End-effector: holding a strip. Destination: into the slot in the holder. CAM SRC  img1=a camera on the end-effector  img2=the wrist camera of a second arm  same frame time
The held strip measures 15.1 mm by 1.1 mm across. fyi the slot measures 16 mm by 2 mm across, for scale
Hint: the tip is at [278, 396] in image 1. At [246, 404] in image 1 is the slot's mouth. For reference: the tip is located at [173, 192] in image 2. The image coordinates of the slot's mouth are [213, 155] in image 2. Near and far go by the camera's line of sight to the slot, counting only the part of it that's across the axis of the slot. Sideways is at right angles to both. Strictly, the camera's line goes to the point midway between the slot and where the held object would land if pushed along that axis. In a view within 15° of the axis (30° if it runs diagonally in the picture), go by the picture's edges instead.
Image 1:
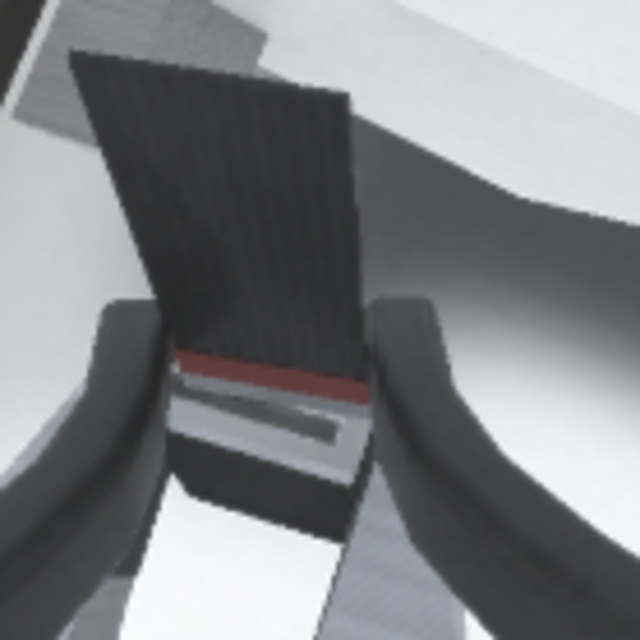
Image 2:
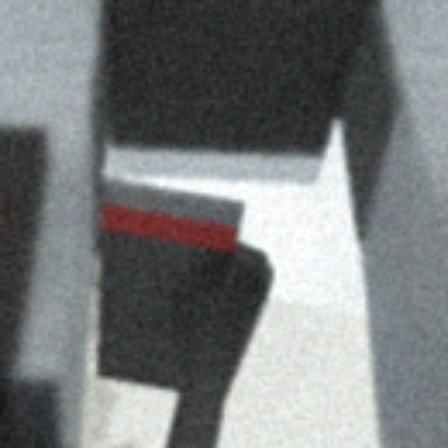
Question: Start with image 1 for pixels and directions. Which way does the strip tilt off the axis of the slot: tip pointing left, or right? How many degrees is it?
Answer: left, 2.1°
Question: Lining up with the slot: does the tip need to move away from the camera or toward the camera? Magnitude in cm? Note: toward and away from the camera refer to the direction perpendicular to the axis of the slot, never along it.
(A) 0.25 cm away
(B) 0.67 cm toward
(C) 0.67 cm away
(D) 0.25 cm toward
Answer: A
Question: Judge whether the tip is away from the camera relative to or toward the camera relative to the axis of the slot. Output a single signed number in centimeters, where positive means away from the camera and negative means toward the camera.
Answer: -0.25
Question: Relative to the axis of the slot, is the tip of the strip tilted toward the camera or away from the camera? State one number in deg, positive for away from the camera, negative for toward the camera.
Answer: -0.3
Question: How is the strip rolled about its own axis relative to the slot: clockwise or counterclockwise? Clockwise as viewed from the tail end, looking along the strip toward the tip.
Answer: counterclockwise
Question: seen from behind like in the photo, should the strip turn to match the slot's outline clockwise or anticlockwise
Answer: clockwise
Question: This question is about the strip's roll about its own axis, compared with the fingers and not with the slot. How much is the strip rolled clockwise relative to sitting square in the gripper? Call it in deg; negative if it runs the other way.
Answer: 12.3
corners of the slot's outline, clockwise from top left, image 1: [162, 366], [340, 421], [333, 443], [154, 388]
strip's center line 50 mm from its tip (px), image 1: [223, 147]
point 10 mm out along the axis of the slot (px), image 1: [232, 372]
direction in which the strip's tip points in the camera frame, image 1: [0.06, 0.31, 0.95]
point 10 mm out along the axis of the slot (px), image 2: [207, 205]
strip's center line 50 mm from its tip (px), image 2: [150, 362]
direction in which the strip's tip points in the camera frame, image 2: [0.00, -0.57, -0.82]
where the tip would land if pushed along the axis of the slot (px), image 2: [176, 155]
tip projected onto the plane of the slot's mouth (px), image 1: [286, 419]
